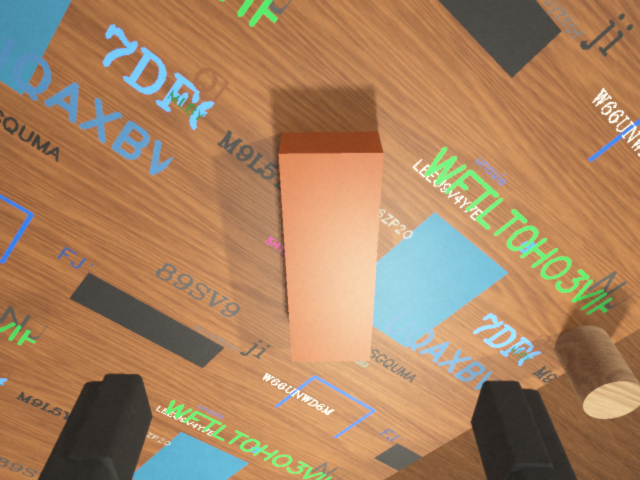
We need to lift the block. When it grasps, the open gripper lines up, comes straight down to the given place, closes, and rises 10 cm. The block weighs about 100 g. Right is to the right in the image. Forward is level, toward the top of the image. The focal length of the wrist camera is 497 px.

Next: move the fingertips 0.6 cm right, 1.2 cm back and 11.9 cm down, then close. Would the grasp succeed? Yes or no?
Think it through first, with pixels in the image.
Open fingertips: (239, 203) and (418, 207)
Their height above the table: 0.5 cm
Way in: clear.
The fingers overlap it by 1.7 cm from their tips.
Width at the pads: 4.2 cm
Once gripped, the pads press on it head-on.
Weight: about 100 g
Center of mass: (330, 258), 2.6 cm horizontally from the middle of where it's gripped
The pads can hold that.
Answer: Yes

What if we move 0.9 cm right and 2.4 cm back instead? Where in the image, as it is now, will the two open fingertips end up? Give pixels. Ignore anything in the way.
(197, 452) and (492, 457)

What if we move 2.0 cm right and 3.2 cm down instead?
(243, 311) and (515, 317)

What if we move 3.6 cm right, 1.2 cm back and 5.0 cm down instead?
(297, 300) and (534, 304)

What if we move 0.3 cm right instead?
(161, 396) and (489, 402)

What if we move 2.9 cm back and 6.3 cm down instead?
(208, 312) and (422, 316)

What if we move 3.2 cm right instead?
(273, 396) and (600, 402)

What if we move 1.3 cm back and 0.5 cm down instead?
(162, 413) and (463, 418)
